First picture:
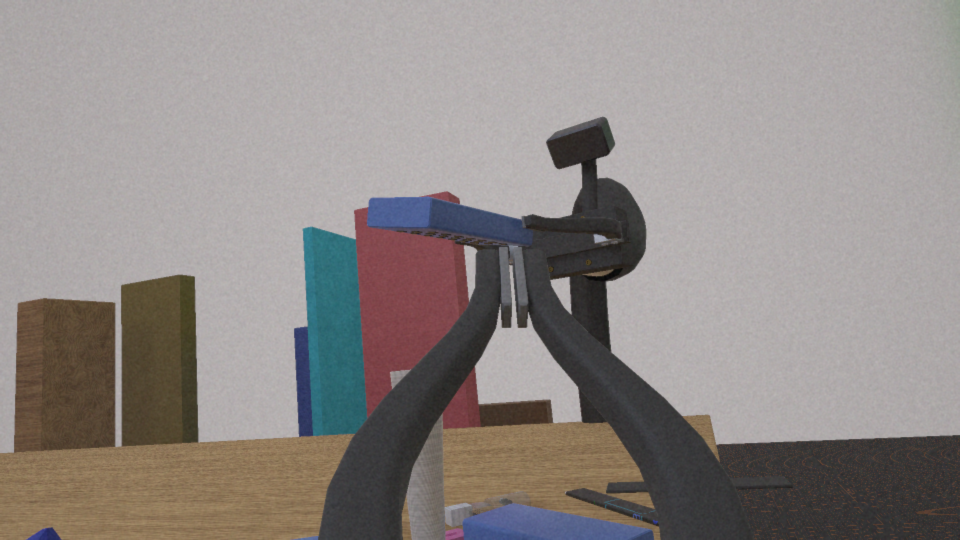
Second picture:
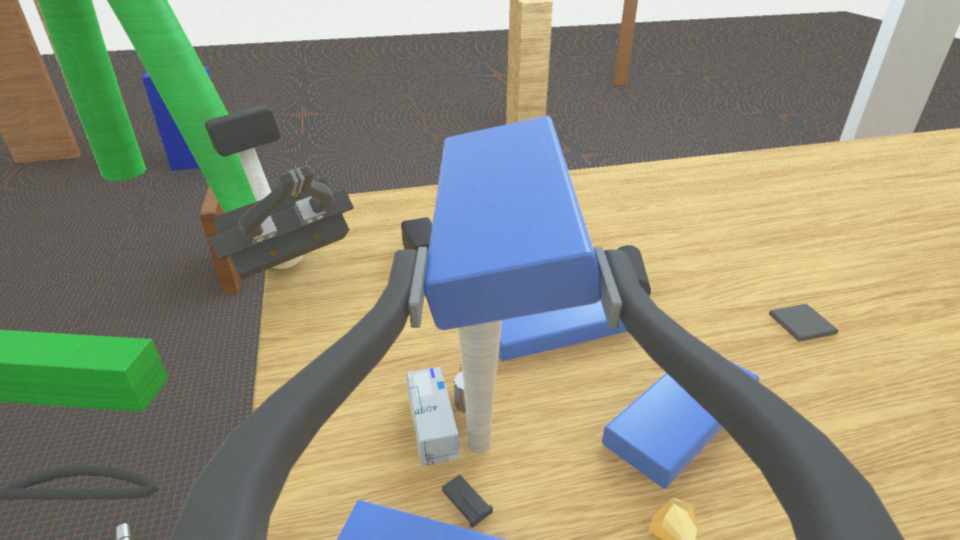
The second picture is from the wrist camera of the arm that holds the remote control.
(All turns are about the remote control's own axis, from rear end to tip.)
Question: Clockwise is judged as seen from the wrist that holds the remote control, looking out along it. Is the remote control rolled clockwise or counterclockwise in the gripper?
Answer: counterclockwise

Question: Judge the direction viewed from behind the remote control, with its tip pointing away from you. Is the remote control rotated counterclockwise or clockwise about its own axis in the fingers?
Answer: counterclockwise

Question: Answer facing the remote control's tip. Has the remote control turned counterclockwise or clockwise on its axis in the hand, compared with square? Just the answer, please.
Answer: clockwise

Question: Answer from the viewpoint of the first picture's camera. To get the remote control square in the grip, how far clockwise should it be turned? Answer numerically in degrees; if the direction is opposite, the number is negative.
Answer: -13
